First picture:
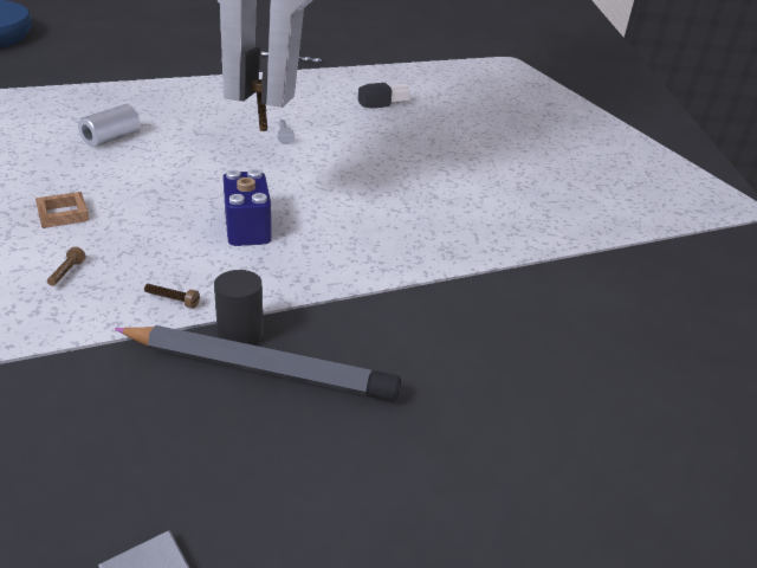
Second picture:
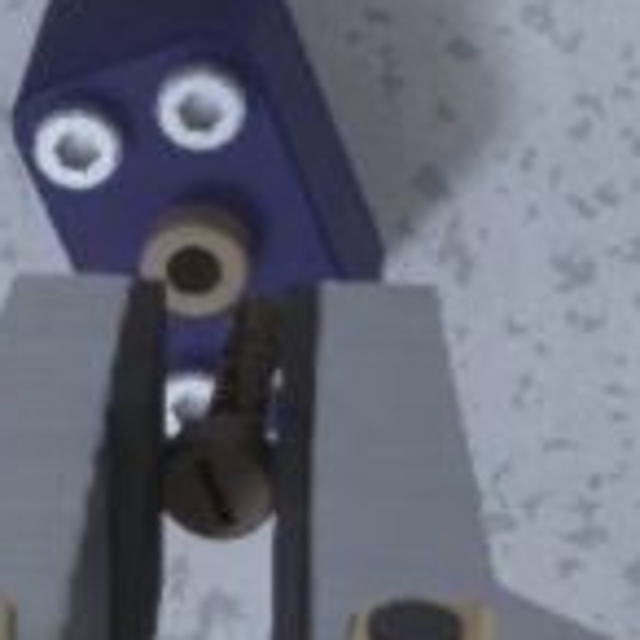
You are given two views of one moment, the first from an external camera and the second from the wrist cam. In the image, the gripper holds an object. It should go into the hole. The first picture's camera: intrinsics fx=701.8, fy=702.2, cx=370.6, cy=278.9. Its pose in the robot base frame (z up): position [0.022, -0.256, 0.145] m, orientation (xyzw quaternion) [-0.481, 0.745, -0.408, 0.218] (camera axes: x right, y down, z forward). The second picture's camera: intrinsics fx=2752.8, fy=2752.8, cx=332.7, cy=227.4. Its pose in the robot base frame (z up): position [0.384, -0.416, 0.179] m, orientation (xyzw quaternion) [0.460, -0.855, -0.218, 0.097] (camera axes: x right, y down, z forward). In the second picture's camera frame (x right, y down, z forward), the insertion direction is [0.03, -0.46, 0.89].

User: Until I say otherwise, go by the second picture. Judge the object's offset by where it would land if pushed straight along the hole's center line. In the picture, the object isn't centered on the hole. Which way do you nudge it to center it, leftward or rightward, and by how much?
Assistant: Leftward, 5.4 mm
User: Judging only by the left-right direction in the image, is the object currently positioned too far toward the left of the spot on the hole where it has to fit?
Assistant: No
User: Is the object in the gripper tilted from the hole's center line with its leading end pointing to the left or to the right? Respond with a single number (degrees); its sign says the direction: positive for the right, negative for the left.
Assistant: 4
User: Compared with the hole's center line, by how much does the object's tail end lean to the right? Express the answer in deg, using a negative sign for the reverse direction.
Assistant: -4
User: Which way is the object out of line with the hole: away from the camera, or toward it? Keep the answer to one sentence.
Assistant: It is out of line toward the camera.
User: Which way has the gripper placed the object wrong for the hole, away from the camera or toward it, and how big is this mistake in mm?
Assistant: Toward the camera, 9.6 mm.
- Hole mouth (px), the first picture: (246, 181)
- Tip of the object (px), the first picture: (263, 130)
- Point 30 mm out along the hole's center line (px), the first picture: (243, 120)
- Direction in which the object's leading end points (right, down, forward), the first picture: [0.00, 0.83, 0.56]
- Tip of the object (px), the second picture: (261, 317)
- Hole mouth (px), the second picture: (193, 271)
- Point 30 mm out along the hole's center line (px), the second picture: (159, 479)
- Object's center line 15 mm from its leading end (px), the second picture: (232, 430)
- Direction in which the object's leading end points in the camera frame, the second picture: [0.10, -0.45, 0.89]
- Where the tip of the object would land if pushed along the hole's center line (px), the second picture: (278, 172)
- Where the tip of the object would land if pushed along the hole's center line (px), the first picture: (264, 174)
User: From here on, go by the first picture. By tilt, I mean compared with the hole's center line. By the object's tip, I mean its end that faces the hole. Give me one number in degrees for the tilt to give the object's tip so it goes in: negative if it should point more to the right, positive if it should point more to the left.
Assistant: +4°
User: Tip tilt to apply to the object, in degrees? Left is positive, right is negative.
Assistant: +4°
